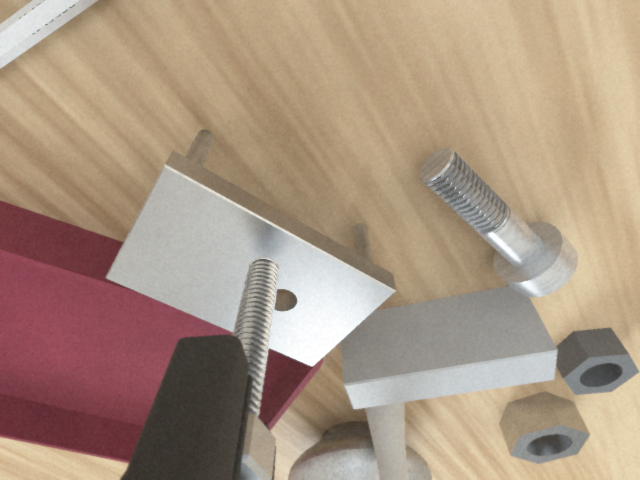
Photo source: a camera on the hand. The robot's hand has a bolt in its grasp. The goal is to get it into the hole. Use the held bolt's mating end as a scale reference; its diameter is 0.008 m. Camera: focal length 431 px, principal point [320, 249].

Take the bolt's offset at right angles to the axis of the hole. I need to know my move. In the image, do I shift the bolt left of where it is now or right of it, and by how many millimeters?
Right of it, 6 mm
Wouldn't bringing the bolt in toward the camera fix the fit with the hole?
No
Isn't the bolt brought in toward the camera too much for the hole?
Yes
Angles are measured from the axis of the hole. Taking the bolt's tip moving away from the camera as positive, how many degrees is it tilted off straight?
4°
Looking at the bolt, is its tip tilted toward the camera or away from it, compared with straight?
away
